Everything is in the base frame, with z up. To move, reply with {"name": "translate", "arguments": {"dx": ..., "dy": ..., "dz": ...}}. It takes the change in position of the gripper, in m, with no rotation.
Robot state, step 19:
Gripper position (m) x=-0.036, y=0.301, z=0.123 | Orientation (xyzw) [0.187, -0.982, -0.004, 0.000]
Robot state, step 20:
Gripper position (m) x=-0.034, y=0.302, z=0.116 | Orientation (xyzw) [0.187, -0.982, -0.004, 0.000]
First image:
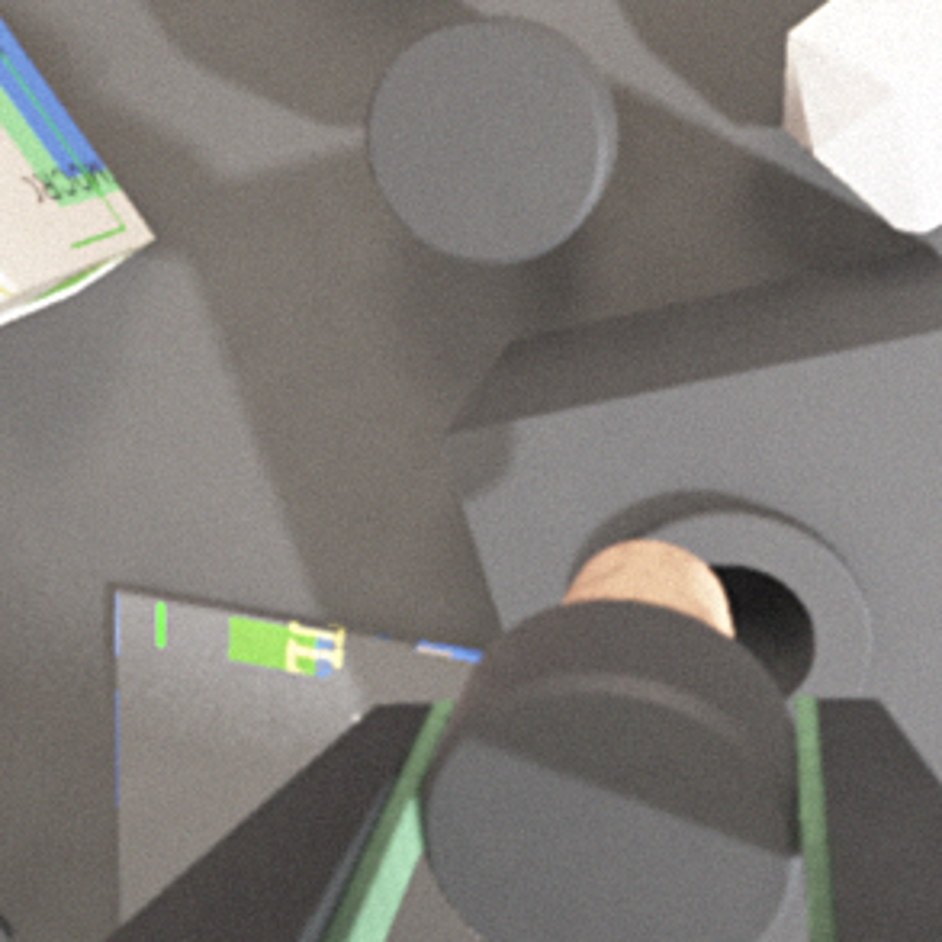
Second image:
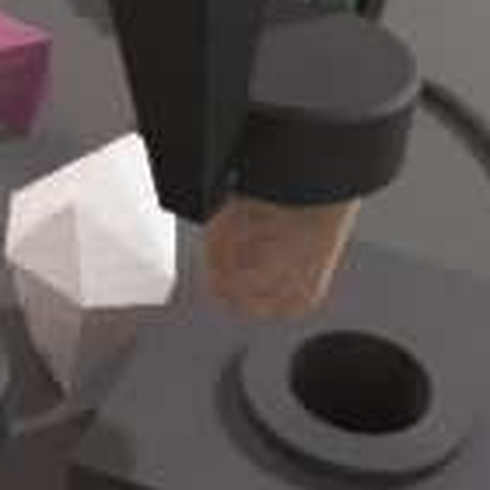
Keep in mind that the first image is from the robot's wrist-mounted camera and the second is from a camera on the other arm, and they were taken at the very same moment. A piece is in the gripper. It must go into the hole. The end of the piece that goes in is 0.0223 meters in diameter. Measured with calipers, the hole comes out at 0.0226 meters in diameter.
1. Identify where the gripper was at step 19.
x=-0.036, y=0.301, z=0.123
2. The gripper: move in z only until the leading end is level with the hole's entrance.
{"name": "translate", "arguments": {"dx": 0.000, "dy": 0.000, "dz": -0.018}}
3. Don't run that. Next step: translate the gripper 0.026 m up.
{"name": "translate", "arguments": {"dx": 0.000, "dy": 0.000, "dz": 0.026}}
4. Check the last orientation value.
[0.187, -0.982, -0.004, 0.000]
